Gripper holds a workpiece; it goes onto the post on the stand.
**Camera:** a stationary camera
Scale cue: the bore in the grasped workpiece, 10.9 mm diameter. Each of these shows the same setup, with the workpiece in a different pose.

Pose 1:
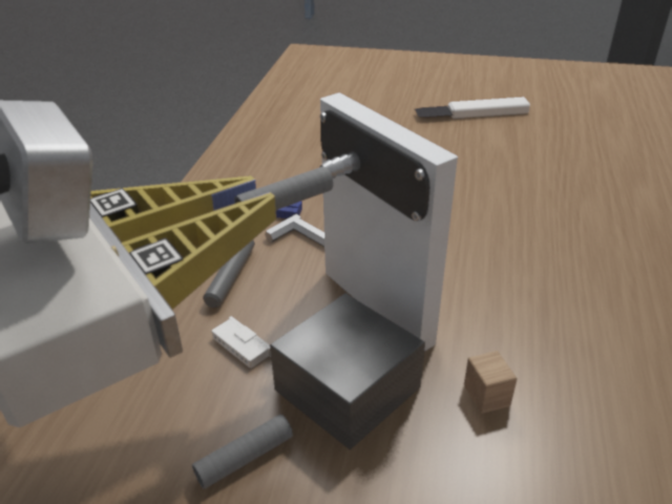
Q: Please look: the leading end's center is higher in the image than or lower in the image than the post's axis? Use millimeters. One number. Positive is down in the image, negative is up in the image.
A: 3.6
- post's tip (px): (323, 172)
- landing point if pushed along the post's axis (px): (335, 175)

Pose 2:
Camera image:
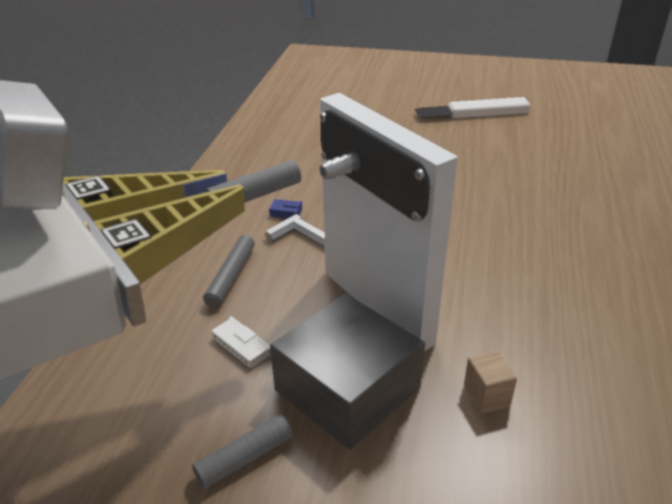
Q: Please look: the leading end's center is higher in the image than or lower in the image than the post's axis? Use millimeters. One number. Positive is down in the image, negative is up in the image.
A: -5.5
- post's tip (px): (323, 172)
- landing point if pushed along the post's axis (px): (311, 165)

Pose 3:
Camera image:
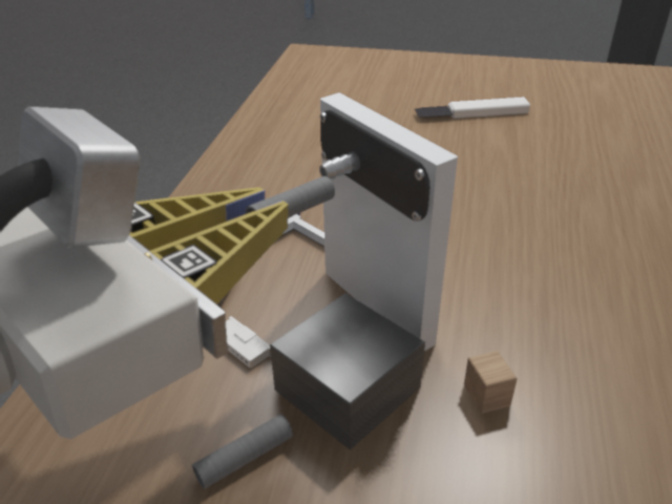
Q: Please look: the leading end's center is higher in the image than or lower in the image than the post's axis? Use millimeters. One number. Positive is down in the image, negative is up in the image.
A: 8.4
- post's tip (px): (323, 172)
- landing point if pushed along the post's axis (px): (328, 187)

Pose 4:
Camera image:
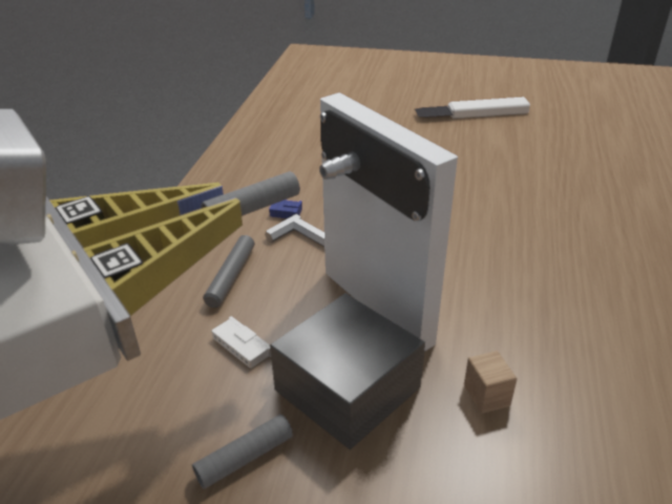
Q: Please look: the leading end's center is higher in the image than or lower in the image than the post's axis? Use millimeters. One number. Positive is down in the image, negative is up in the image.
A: 0.0
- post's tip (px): (323, 172)
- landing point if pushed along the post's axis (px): (323, 172)

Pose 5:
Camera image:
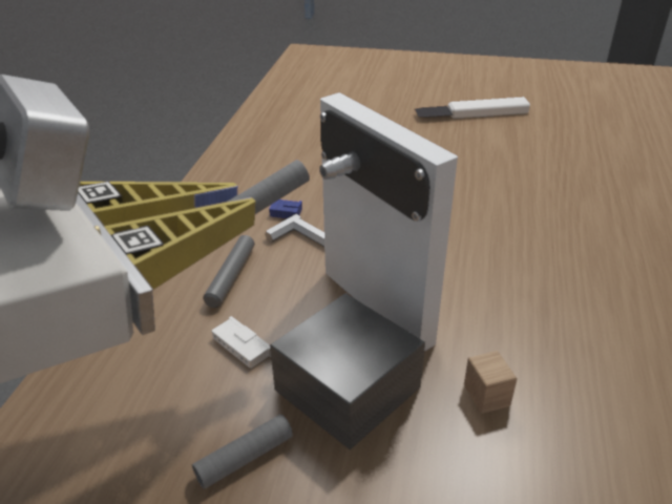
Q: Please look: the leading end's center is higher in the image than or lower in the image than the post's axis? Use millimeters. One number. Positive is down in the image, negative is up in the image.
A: -4.7
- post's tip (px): (323, 172)
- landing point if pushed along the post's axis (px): (318, 164)

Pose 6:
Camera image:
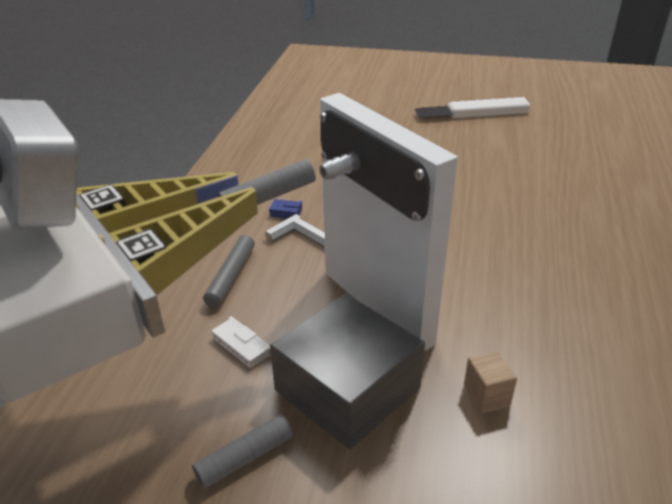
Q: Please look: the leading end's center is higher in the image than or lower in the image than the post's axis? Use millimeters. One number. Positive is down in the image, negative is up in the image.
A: -3.4
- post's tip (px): (323, 172)
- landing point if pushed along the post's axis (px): (319, 167)

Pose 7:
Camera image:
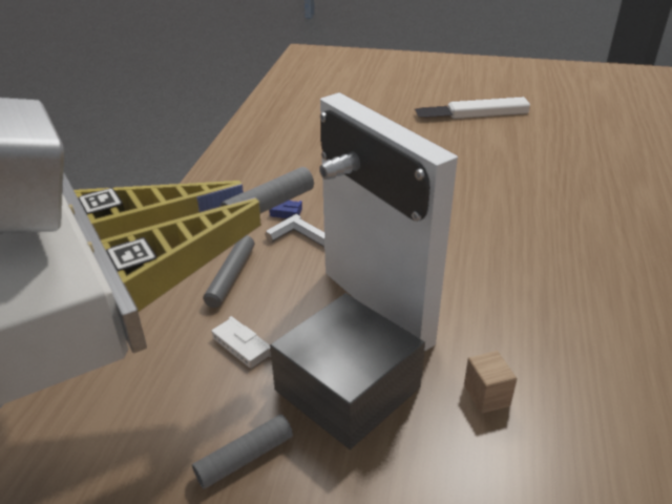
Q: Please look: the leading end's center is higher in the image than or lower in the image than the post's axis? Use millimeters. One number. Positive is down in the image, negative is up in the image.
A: -0.1
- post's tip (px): (323, 172)
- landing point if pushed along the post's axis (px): (323, 172)

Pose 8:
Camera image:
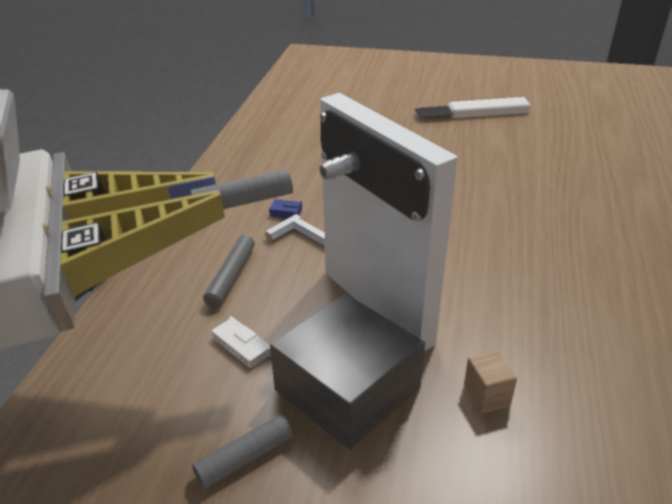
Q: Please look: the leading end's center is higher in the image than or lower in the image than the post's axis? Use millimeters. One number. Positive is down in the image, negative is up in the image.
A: -1.7
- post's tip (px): (323, 172)
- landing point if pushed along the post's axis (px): (323, 168)
